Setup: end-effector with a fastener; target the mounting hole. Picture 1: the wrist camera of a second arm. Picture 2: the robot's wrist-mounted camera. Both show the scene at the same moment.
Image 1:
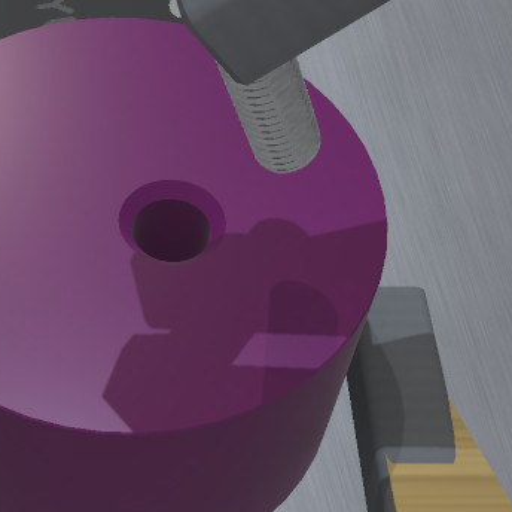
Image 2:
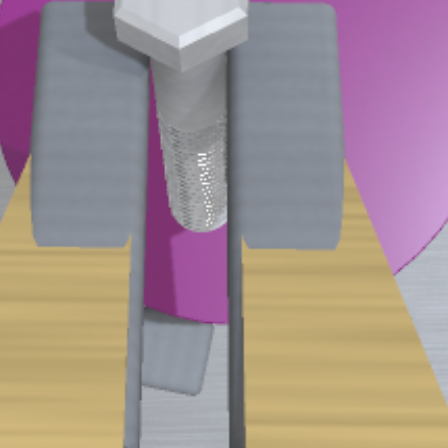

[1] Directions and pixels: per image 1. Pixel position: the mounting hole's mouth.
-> (172, 221)
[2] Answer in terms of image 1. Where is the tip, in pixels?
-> (287, 145)
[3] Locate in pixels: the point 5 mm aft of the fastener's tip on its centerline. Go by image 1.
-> (275, 112)
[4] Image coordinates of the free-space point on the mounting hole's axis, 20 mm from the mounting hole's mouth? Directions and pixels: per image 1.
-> (189, 61)
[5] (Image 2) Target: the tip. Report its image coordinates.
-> (202, 203)
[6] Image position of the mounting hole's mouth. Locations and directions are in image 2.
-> (211, 112)
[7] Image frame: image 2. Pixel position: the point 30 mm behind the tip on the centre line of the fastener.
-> (187, 41)
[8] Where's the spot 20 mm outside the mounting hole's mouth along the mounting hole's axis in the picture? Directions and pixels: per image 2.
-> (215, 89)
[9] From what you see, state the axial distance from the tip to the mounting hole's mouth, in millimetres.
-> 9.6 mm
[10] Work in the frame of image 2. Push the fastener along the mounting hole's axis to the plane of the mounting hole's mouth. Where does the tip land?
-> (201, 208)
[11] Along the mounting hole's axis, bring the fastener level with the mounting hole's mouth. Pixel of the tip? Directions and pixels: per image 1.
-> (272, 215)
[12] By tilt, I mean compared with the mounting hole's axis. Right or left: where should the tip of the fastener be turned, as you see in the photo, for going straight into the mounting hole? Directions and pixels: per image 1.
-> left
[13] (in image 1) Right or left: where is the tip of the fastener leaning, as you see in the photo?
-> right
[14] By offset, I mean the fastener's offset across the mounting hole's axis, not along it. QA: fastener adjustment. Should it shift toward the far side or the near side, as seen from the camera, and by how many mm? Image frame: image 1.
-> Near side, 2.5 mm
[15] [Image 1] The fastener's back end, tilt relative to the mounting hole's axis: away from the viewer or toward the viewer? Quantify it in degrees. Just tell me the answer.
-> Toward, 11°
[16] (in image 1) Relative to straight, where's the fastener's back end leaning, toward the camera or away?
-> It's leaning toward the camera.
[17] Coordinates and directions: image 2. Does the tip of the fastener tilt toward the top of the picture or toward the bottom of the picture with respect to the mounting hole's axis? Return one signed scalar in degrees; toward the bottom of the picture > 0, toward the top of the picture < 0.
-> 21
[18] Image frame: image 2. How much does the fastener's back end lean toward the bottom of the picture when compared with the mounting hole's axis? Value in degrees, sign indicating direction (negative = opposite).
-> -21
